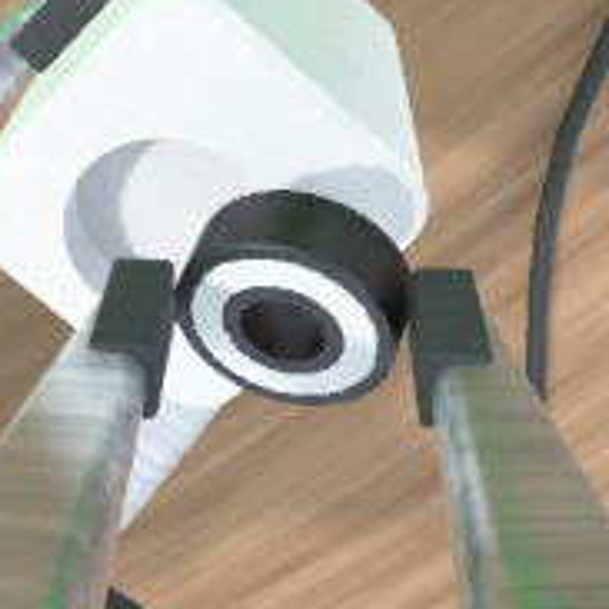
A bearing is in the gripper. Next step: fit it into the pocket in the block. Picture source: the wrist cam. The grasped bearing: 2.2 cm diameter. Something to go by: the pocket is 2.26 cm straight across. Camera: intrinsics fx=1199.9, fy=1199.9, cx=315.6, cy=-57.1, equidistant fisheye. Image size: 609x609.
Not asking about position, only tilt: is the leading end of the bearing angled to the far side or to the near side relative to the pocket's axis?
Near side
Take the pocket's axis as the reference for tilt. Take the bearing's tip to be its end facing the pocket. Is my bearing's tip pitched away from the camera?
No.
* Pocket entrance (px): (167, 235)
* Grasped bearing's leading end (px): (304, 275)
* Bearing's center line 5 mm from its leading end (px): (290, 310)
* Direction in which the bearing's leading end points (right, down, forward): [0.25, -0.46, 0.85]
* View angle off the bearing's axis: 46.5 degrees
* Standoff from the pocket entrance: 8.2 mm
